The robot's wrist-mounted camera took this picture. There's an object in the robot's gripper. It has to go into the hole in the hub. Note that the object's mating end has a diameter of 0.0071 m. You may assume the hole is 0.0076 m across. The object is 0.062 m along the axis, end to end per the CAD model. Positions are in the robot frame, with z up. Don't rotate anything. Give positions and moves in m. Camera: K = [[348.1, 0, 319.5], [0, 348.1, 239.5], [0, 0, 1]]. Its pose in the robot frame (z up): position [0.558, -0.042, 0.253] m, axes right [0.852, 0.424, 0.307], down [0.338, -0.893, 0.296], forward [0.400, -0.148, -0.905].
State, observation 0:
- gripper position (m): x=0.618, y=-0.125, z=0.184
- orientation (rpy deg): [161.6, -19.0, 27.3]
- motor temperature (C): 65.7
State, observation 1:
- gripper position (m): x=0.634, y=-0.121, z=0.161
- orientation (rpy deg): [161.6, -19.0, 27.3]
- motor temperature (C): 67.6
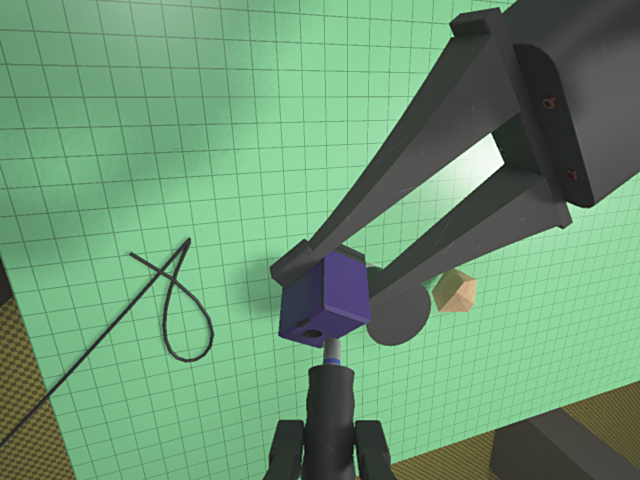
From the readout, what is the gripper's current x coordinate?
0.634 m
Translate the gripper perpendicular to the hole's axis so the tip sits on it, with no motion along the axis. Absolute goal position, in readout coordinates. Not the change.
x=0.627, y=-0.124, z=0.159
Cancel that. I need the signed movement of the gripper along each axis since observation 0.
x=0.016, y=0.004, z=-0.023
